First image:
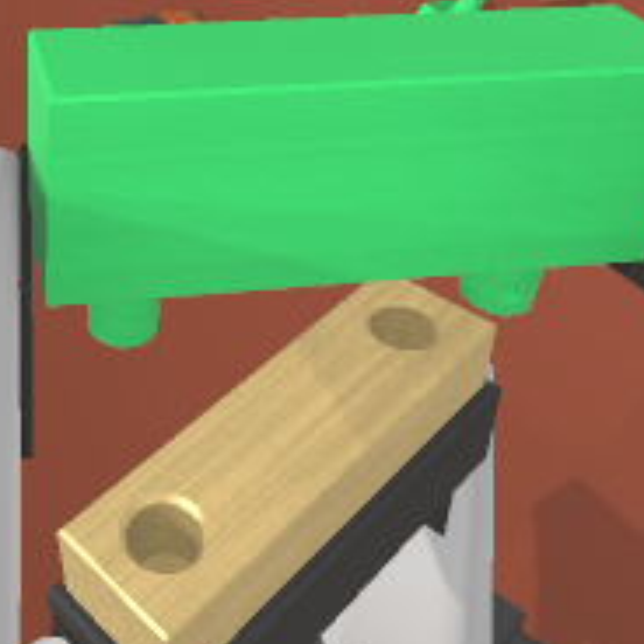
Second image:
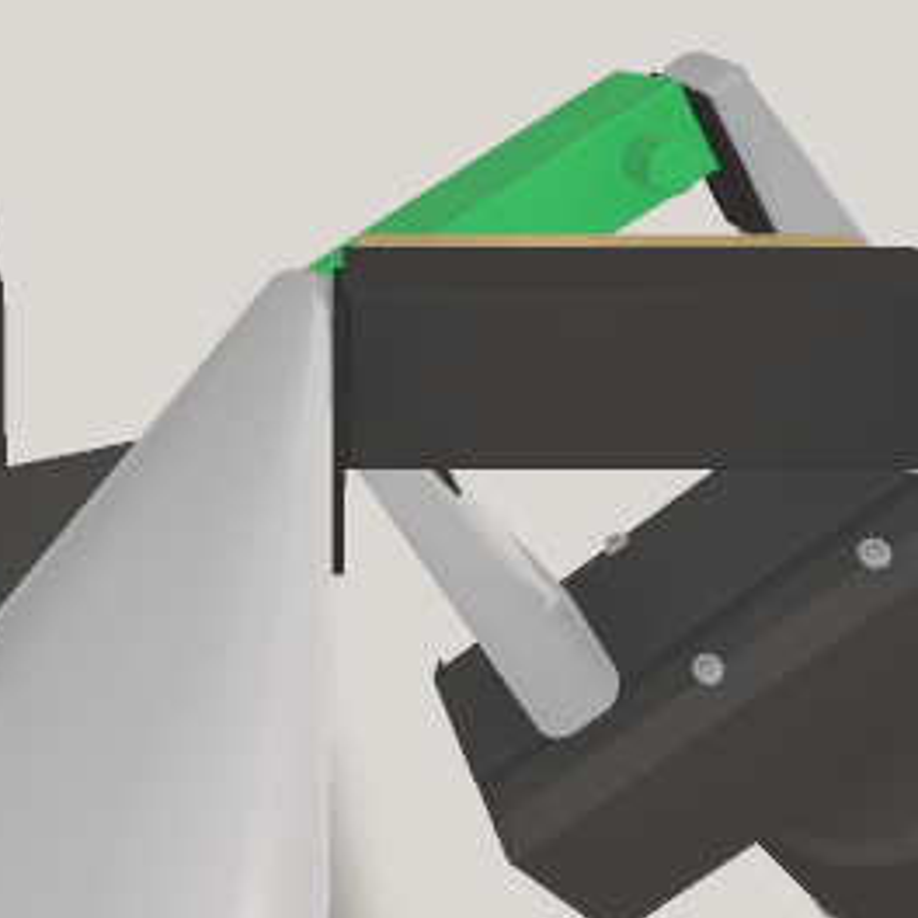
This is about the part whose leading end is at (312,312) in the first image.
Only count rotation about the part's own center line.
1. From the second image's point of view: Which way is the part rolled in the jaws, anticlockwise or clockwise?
clockwise
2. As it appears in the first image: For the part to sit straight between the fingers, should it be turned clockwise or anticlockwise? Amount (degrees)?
clockwise, 6°
